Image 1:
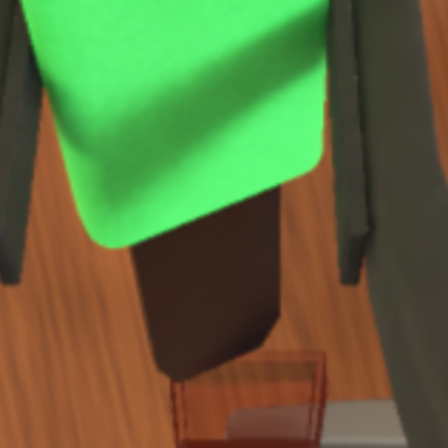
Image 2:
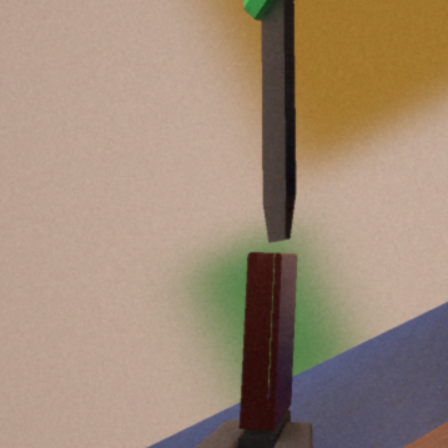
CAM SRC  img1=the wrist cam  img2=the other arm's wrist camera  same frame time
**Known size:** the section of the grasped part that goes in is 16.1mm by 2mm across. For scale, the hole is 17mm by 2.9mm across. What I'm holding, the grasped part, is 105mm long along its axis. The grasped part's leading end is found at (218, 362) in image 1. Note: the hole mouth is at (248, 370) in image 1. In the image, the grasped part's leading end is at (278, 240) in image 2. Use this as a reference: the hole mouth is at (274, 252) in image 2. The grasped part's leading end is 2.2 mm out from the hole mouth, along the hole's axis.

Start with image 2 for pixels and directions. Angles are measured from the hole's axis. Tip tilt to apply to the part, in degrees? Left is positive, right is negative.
+3°
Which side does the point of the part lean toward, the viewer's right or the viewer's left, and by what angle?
The viewer's right, 3°
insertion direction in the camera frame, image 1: [0.00, 0.63, 0.77]
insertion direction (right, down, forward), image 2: [-0.03, 0.99, -0.10]
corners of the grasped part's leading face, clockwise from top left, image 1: (175, 377), (258, 341), (261, 347), (178, 384)
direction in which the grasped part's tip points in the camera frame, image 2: [0.03, 0.99, -0.12]
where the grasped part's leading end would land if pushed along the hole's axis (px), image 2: (278, 252)
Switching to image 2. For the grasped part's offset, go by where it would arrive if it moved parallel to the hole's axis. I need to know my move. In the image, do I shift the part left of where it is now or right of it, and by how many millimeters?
Left of it, 0.7 mm
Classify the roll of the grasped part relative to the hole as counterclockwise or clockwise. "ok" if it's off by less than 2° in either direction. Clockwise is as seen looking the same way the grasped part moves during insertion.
counterclockwise
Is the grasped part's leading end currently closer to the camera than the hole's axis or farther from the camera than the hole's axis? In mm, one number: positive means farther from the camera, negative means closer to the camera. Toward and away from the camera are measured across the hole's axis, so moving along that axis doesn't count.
3.7
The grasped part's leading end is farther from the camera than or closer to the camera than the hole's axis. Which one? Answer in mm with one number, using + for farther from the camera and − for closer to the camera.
3.7
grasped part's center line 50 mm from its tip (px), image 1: (198, 158)
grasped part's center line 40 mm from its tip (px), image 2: (277, 30)
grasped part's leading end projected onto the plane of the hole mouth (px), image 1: (219, 369)
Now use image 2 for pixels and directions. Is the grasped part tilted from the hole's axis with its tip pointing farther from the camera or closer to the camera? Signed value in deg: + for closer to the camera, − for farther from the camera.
2
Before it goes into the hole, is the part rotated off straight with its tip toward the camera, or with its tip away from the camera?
It's rotated with its tip toward the camera.
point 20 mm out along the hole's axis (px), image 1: (249, 295)
